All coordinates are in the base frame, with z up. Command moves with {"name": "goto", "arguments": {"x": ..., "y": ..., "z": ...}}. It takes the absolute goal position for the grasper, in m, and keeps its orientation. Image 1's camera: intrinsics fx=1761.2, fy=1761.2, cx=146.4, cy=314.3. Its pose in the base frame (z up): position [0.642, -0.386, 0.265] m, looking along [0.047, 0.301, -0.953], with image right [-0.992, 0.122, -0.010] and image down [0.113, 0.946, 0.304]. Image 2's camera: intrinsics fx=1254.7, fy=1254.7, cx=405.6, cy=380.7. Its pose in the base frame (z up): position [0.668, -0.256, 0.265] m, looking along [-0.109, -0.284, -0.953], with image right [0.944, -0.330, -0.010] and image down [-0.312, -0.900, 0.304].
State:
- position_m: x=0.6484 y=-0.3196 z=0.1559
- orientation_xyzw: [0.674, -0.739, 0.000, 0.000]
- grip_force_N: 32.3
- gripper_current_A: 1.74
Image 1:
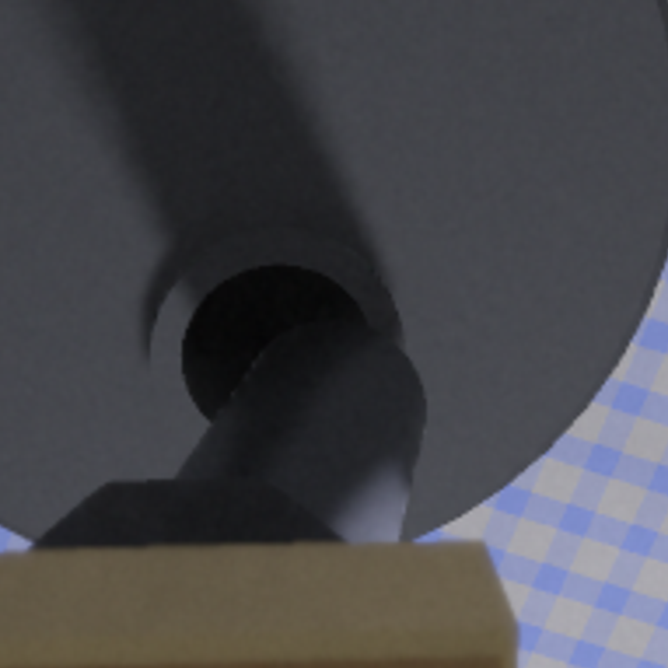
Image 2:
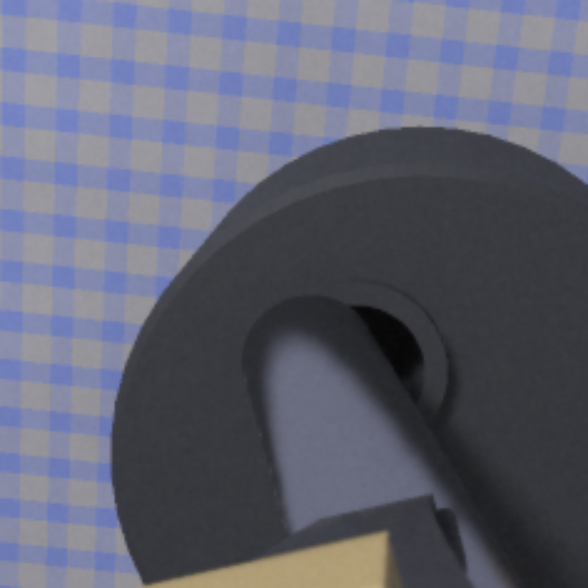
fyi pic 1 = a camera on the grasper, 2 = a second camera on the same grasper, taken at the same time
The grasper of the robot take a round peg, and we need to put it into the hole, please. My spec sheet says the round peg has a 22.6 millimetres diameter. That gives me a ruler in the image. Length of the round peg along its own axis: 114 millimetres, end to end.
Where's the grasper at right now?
x=0.6484 y=-0.3196 z=0.1559
